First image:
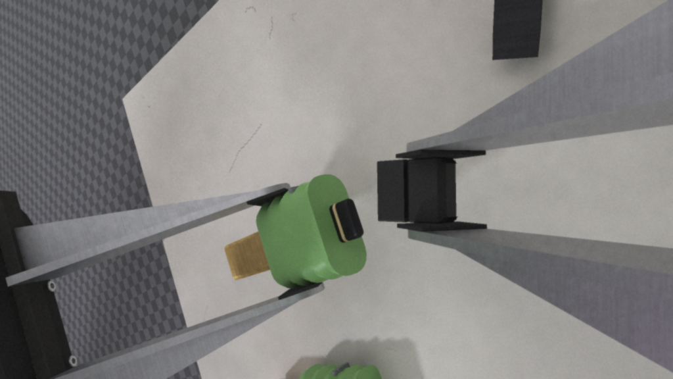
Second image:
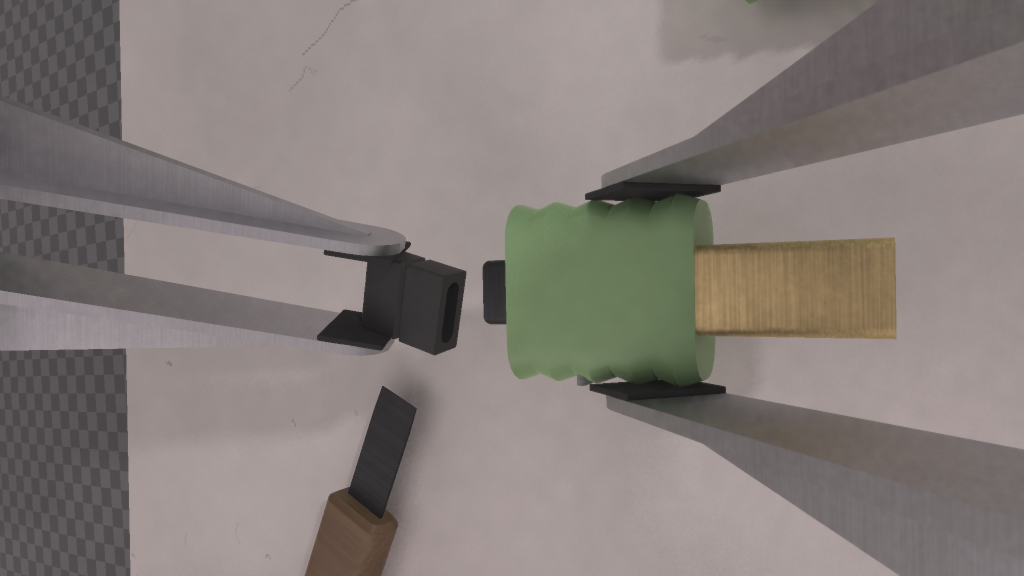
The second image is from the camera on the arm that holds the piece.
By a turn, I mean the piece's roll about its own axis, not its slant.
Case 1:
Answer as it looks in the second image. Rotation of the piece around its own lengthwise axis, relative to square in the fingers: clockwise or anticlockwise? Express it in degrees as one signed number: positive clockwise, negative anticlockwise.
-1.0
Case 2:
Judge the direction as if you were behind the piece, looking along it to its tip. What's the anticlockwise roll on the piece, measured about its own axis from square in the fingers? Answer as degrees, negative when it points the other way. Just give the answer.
1.0
